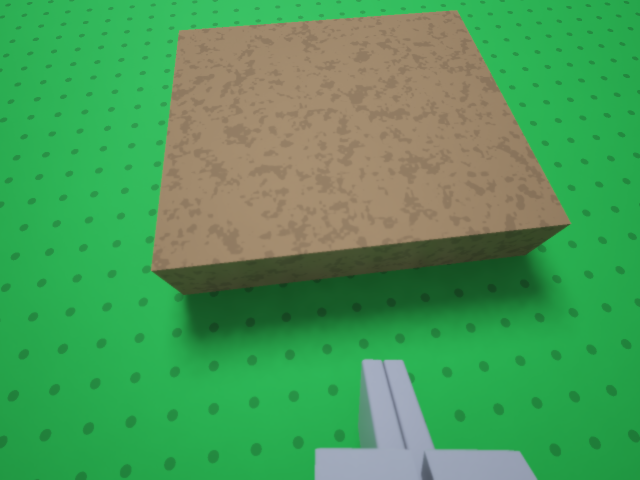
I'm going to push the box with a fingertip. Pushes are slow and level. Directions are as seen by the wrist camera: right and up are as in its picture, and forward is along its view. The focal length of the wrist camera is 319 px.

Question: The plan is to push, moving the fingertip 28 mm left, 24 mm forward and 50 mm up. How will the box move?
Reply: It slides, and turns clockwise by about 15° (seen from above).

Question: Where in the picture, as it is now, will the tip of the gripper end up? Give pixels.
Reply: (284, 211)

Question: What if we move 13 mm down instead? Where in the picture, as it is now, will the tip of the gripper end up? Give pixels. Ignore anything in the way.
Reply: (379, 441)
